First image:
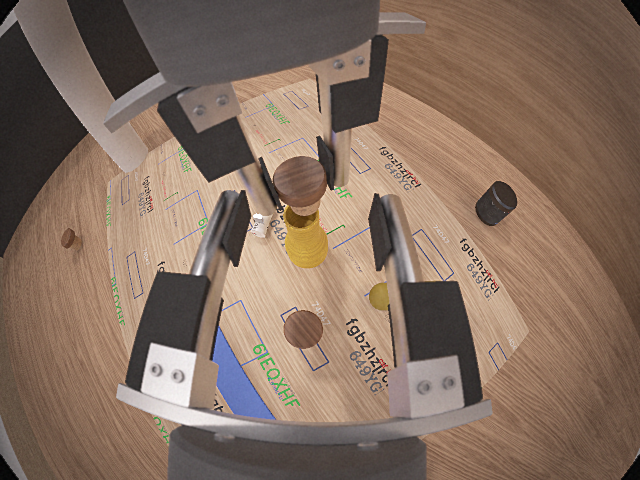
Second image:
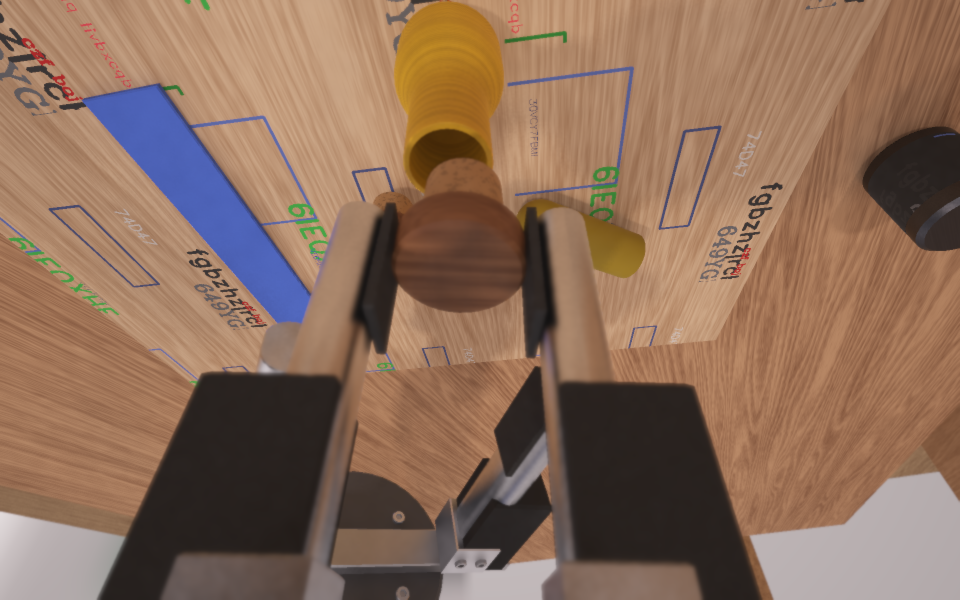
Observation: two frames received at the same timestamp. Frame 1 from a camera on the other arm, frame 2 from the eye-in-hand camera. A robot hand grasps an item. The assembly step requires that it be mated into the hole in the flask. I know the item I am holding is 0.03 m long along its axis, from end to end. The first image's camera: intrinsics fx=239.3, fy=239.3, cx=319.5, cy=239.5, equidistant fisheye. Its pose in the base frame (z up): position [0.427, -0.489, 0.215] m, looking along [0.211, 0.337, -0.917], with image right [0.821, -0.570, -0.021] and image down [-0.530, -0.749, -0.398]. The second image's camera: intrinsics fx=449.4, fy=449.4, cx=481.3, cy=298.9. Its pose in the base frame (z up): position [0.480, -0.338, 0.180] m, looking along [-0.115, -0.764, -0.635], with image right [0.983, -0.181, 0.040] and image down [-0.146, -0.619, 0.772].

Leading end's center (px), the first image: (305, 202)
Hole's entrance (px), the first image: (300, 213)
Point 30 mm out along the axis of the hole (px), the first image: (296, 189)
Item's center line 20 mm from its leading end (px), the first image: (301, 185)
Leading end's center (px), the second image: (464, 191)
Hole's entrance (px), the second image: (448, 165)
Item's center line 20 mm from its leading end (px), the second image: (460, 243)
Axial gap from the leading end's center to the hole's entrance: 12.1 mm
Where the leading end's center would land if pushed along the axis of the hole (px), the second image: (463, 164)
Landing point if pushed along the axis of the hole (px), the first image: (306, 211)
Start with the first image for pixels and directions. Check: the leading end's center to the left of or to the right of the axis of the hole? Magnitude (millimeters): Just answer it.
4.1 mm right
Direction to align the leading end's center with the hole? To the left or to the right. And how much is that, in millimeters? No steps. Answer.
4.1 mm left
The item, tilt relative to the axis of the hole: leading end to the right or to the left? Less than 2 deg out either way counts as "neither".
Right
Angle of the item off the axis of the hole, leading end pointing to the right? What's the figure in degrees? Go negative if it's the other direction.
3
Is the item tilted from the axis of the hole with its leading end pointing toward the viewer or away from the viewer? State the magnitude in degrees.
1 deg away
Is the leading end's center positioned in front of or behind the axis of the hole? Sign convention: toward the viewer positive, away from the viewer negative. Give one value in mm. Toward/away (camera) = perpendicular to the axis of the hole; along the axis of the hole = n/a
-1.0
